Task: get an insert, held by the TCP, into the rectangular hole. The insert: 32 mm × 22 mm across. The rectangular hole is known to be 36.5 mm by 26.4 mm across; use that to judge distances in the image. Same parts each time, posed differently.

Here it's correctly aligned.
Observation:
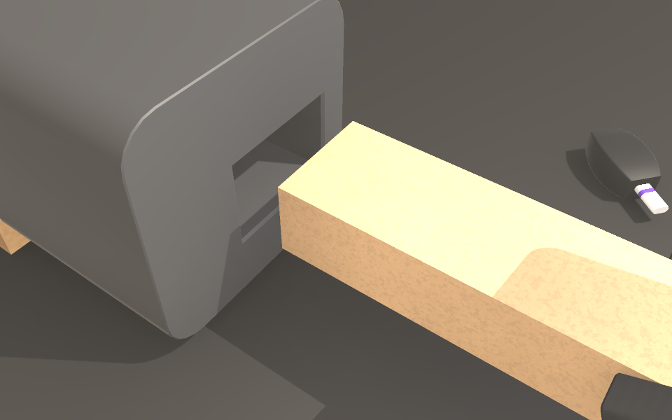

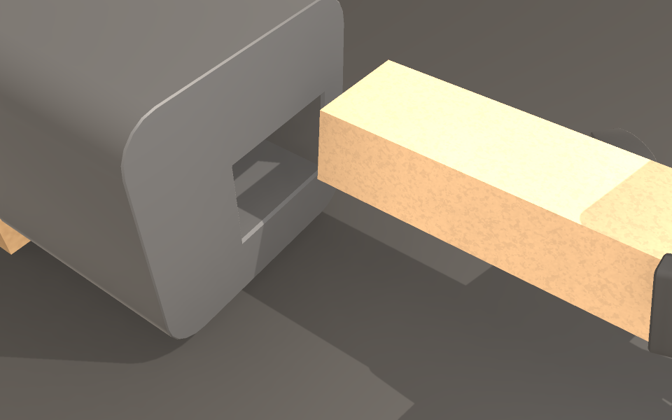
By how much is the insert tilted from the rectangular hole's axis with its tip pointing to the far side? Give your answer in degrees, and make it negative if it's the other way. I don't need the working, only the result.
0
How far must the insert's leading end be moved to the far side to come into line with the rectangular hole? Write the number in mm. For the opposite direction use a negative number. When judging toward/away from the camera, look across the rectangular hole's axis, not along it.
-6.1
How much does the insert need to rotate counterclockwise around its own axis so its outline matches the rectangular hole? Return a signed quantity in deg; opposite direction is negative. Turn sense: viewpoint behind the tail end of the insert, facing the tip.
4
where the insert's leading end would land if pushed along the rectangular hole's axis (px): x=323, y=105
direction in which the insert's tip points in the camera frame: [-0.82, -0.41, 0.40]

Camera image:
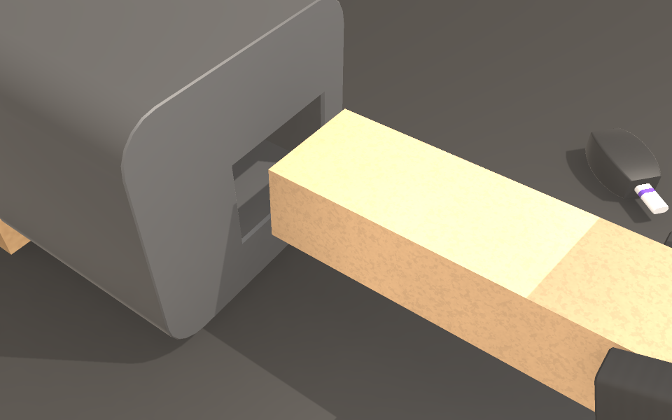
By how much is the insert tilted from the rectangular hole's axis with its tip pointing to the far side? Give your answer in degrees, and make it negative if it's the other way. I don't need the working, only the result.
0
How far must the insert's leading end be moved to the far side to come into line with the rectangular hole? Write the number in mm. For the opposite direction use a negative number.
2.2
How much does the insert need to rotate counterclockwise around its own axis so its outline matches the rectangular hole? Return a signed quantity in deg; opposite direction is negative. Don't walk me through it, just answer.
2
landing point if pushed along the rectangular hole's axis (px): x=283, y=158
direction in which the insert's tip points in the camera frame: [-0.82, -0.41, 0.41]

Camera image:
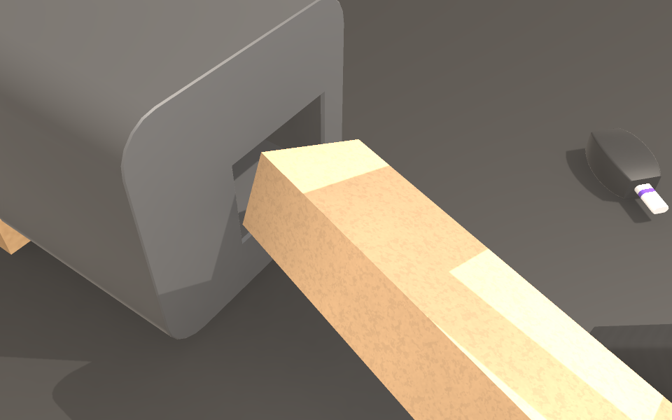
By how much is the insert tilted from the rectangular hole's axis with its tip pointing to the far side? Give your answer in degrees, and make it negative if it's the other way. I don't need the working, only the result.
11
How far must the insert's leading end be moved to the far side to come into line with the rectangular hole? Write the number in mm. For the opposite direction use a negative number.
2.6
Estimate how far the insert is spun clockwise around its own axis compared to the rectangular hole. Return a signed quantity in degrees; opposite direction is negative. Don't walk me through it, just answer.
19
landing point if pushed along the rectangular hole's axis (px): x=277, y=168
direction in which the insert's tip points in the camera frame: [-0.60, -0.58, 0.55]

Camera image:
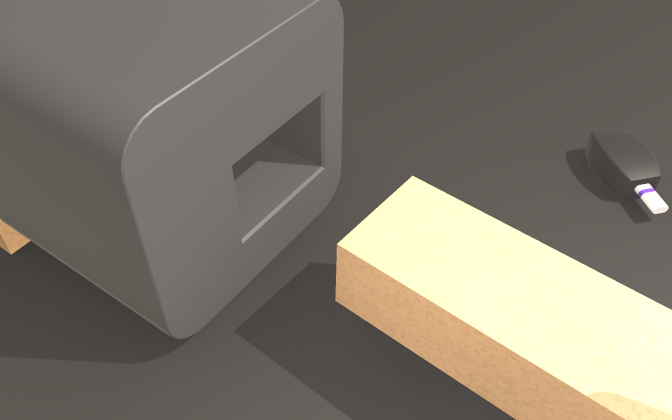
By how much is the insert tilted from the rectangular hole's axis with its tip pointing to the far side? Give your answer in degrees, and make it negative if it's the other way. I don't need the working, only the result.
2
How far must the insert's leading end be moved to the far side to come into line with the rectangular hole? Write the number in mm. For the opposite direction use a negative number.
-6.9
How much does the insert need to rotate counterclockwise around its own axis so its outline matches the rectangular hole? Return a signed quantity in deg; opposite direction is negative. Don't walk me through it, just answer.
1
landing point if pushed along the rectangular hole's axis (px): x=284, y=191
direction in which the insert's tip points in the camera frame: [-0.78, -0.45, 0.44]

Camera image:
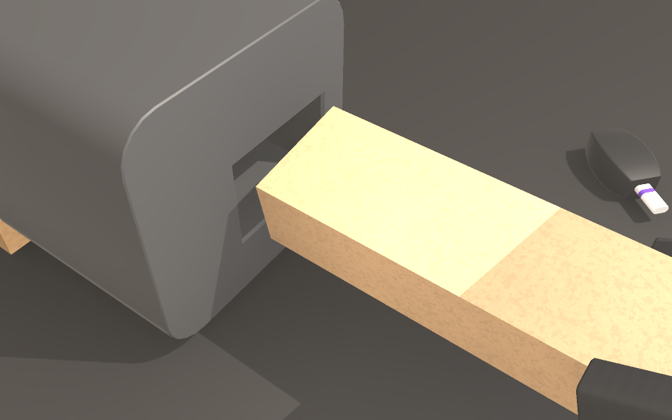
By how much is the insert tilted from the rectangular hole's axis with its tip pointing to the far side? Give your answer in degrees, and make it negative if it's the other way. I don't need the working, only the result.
1
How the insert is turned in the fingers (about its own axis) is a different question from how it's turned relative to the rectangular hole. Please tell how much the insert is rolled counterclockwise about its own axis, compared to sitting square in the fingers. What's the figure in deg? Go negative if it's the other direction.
17
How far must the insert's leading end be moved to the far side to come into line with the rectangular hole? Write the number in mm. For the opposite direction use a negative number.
2.2
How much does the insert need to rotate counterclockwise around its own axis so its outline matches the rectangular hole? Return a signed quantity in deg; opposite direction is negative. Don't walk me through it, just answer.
-10
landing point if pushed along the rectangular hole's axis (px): x=281, y=162
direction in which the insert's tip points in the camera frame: [-0.81, -0.42, 0.41]

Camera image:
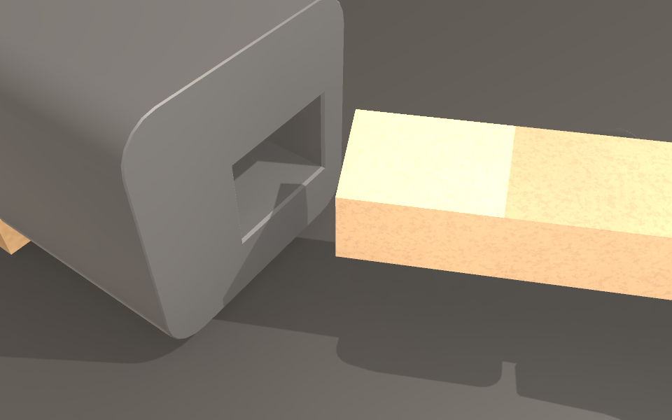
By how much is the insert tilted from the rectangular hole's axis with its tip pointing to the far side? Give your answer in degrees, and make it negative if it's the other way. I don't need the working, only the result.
-18
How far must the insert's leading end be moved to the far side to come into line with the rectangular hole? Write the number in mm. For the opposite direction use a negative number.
1.7
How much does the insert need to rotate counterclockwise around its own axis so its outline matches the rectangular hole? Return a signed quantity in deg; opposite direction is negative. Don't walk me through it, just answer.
-3
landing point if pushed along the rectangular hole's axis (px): x=287, y=153
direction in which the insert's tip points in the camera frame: [-0.99, -0.12, 0.11]

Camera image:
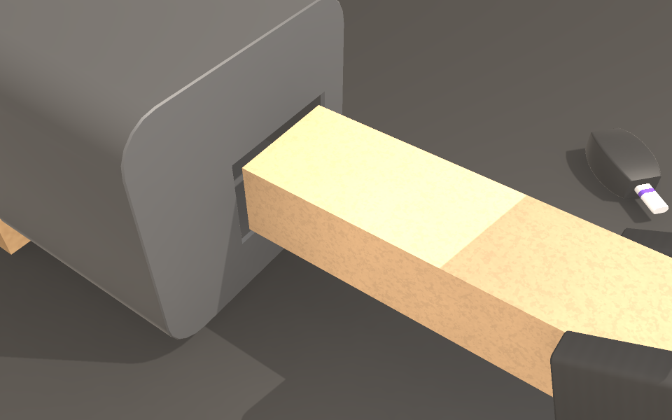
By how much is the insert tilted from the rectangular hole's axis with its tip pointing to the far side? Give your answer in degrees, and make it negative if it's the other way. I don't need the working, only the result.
0
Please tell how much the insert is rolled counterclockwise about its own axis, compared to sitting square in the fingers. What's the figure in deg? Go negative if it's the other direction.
11
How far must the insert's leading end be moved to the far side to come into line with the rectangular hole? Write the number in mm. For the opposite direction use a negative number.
0.2
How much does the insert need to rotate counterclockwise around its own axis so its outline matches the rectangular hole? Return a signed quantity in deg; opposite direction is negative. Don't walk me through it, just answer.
0
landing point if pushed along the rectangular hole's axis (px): x=283, y=166
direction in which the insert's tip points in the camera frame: [-0.82, -0.41, 0.40]
